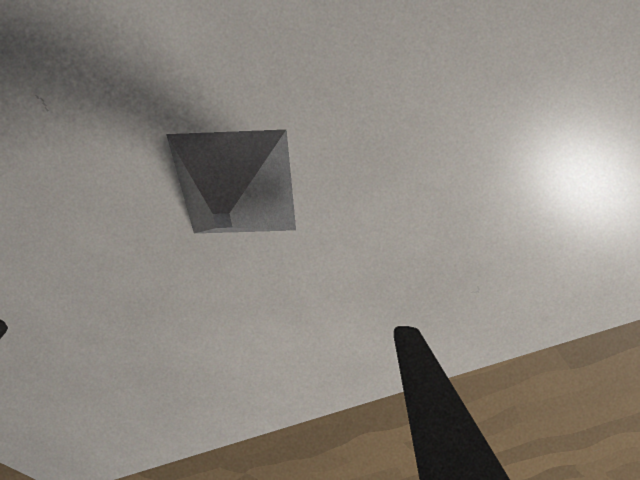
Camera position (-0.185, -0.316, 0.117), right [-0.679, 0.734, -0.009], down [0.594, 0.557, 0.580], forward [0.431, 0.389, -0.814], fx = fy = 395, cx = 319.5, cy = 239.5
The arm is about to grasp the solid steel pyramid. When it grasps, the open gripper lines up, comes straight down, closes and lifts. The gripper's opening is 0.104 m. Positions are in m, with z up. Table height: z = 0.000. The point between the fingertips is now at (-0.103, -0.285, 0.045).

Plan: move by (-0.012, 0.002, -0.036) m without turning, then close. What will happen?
It slips out as the fingers close.
